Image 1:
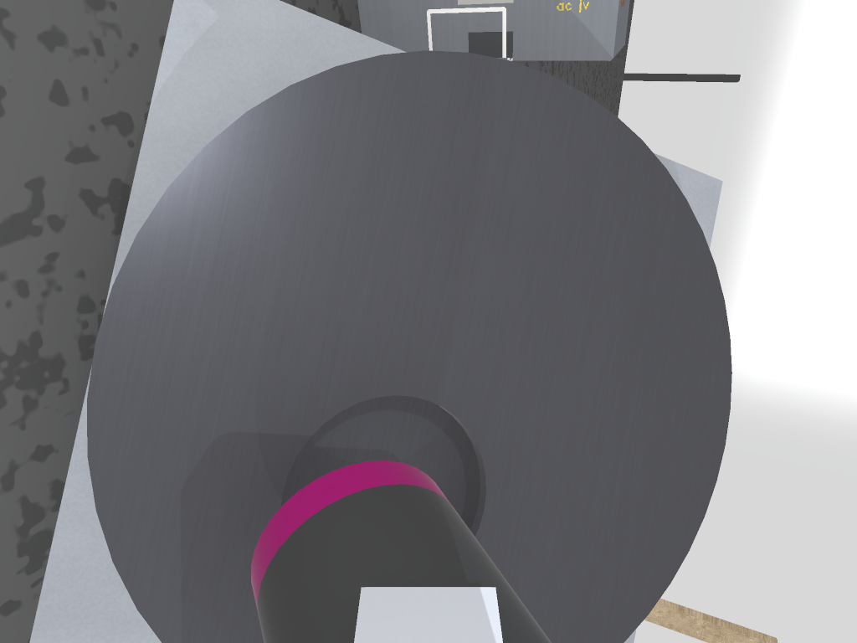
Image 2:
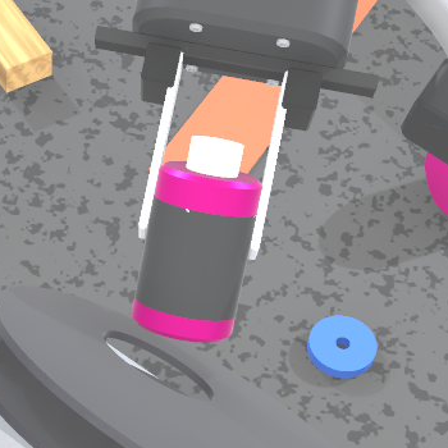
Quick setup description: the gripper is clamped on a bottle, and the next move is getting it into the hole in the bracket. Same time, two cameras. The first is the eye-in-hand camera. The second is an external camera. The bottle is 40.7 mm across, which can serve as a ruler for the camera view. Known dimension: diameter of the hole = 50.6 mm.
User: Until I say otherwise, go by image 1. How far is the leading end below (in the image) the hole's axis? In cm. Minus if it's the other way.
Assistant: +0.12
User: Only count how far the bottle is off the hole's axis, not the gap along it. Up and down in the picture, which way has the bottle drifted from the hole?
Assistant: Down
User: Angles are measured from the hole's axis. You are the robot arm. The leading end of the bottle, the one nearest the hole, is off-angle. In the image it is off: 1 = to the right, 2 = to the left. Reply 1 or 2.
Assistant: 2
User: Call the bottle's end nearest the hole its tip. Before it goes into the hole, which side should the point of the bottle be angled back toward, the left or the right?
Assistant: It should be angled back toward the right.
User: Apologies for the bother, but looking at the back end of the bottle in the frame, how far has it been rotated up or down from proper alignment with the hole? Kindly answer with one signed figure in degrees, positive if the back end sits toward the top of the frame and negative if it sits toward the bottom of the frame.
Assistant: -18°
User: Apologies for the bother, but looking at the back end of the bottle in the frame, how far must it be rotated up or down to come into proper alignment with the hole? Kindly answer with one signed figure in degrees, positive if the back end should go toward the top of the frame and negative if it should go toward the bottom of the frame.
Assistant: +18°
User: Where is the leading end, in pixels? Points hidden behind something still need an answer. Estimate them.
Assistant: [352, 541]
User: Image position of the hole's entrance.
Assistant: [390, 502]
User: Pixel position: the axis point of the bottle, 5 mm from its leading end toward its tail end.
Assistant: [360, 558]
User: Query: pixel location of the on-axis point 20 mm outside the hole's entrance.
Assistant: [420, 536]
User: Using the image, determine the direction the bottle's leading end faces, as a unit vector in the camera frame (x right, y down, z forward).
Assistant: [-0.42, -0.36, 0.83]
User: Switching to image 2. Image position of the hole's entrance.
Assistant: [159, 365]
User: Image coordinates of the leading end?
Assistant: [180, 328]
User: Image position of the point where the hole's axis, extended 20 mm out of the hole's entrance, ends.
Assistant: [184, 322]
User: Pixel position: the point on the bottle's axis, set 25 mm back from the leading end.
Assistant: [192, 268]
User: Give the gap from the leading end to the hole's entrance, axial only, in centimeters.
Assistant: 1.45
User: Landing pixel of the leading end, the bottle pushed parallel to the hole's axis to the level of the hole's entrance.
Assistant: [162, 358]
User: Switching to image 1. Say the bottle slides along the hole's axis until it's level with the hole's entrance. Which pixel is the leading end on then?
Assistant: [337, 514]
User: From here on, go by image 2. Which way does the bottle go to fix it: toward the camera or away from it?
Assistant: Toward the camera, 12.7 mm.
